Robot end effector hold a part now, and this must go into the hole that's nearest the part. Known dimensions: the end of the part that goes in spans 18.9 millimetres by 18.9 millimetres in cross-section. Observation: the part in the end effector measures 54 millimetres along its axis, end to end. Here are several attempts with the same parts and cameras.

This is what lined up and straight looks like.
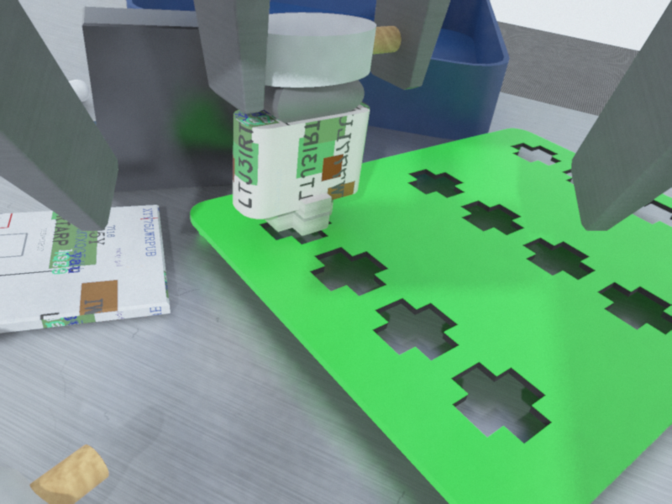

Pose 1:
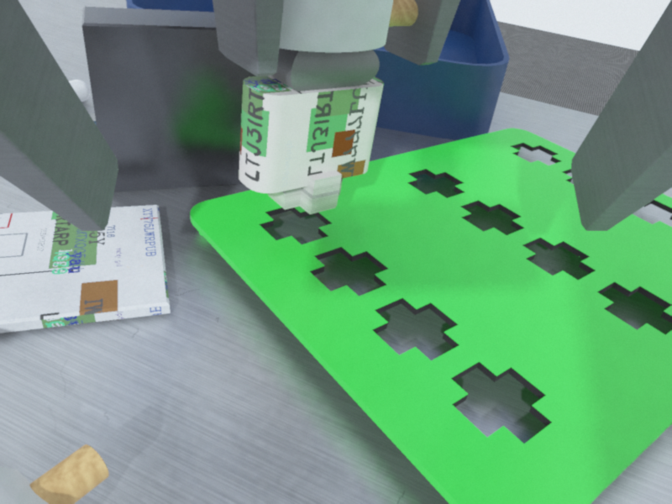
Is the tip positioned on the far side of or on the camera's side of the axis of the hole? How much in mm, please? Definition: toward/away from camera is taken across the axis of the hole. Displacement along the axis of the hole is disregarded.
camera's side, 2.2 mm

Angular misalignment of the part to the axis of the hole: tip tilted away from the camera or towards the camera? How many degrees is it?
towards, 1°

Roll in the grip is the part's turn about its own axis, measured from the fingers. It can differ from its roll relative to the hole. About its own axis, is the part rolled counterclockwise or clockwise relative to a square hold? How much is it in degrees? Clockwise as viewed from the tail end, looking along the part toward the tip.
0°

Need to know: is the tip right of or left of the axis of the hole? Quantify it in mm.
right, 1.5 mm
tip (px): (303, 196)

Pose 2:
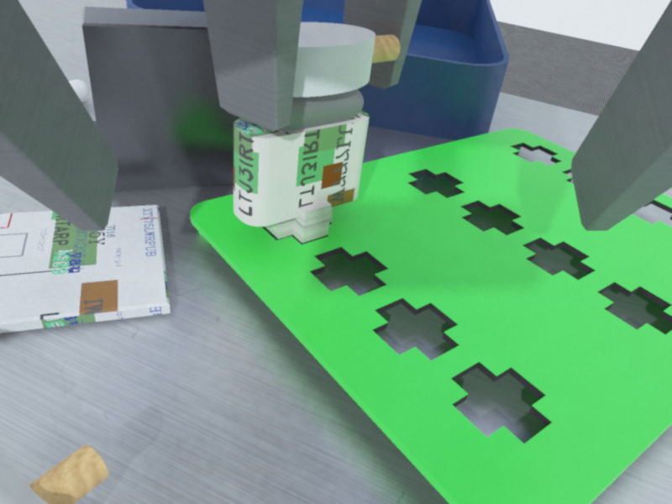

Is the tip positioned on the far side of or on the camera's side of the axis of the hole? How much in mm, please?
camera's side, 0.3 mm

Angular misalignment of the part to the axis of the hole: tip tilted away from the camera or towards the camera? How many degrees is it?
0°

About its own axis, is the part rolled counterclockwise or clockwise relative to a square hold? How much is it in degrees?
clockwise, 17°

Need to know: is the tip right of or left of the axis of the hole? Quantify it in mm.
right, 0.2 mm
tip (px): (296, 223)
